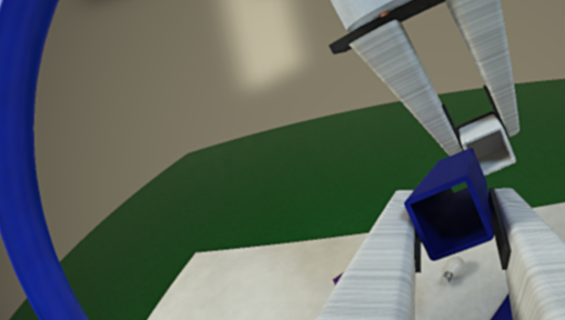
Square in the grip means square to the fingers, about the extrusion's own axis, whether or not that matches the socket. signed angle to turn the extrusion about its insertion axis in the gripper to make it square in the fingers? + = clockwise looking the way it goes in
+23°
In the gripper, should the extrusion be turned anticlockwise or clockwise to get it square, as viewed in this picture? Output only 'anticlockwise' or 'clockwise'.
clockwise
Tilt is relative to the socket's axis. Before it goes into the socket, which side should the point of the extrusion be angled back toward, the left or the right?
It should be angled back toward the left.
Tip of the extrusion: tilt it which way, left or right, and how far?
2° to the left
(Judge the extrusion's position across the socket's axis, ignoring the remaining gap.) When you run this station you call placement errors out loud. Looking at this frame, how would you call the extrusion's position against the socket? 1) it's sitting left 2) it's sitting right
1
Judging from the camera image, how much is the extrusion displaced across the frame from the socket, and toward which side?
17 mm toward the left
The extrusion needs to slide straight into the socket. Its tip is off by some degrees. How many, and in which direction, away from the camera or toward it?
19 degrees, away from the camera.
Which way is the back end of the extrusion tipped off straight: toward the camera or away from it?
The back end is tipped toward the camera.
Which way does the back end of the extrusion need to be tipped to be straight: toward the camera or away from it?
The back end needs to be tipped away from the camera.
